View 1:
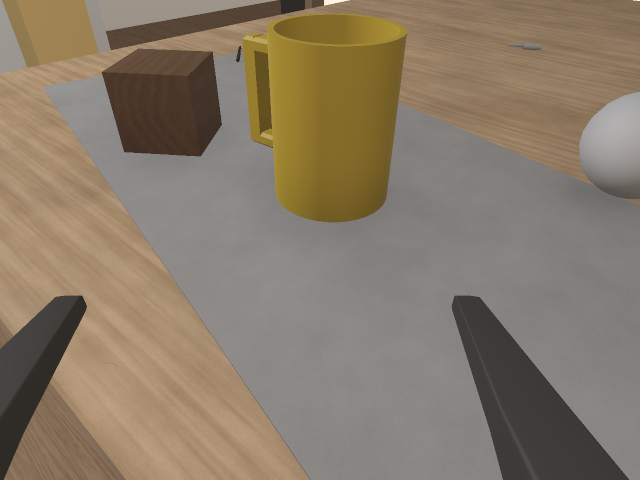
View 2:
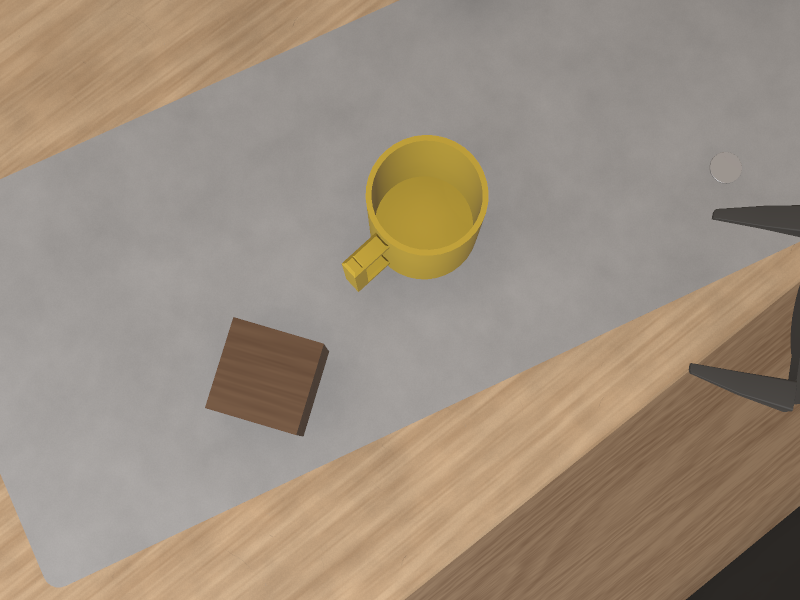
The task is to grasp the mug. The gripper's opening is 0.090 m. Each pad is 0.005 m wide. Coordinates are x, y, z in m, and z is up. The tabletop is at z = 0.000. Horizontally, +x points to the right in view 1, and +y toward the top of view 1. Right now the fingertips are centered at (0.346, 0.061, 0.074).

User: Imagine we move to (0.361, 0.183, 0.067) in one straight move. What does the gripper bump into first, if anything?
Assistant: Nothing
